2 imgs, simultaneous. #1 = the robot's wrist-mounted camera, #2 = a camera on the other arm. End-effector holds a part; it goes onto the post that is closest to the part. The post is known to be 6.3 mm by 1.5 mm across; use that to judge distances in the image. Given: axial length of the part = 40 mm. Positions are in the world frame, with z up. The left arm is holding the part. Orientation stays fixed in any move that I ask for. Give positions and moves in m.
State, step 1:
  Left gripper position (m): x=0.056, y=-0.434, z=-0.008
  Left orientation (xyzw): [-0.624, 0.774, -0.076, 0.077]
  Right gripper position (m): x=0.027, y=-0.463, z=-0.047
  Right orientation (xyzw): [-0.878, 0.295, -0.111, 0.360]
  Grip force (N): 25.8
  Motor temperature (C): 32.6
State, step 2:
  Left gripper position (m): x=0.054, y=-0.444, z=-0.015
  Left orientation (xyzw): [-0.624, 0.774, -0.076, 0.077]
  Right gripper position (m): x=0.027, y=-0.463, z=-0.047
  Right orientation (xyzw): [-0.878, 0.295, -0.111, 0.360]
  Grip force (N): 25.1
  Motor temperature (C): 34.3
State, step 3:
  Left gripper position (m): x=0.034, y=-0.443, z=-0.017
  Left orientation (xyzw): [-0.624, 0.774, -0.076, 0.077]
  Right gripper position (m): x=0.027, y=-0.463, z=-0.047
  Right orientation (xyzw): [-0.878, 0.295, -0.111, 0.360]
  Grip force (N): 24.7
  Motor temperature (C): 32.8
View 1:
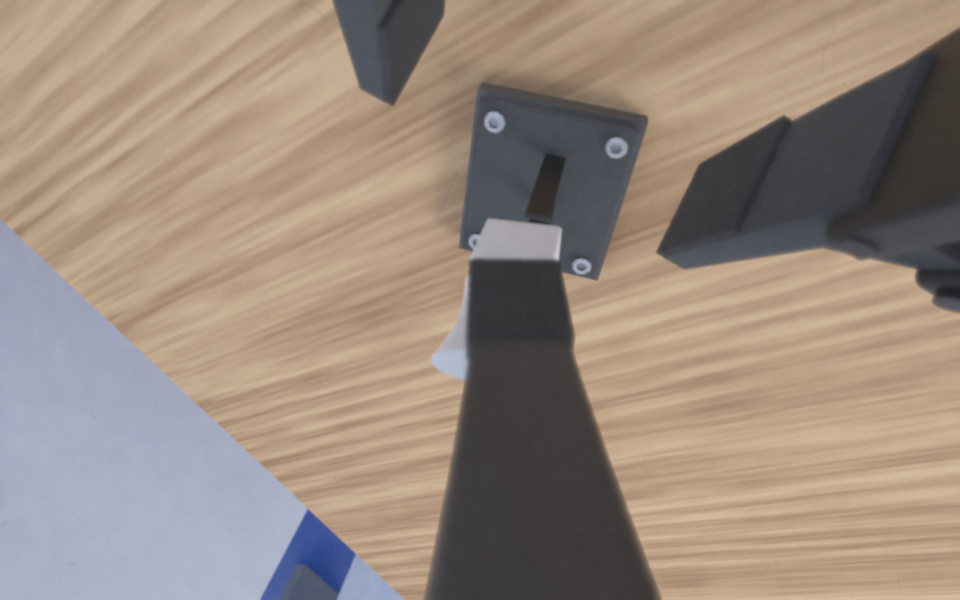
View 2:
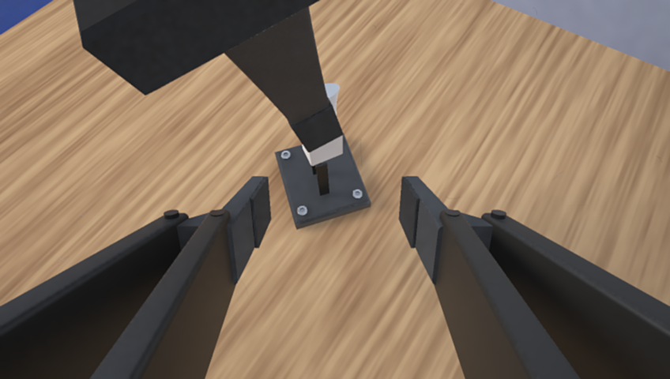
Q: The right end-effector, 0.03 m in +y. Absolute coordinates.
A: x=0.027, y=-0.433, z=-0.047
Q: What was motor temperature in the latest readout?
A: 32.8 C
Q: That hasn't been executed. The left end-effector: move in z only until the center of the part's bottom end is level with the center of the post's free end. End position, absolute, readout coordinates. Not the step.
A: x=0.034, y=-0.443, z=-0.030
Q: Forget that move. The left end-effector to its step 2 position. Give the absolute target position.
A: x=0.054, y=-0.444, z=-0.015
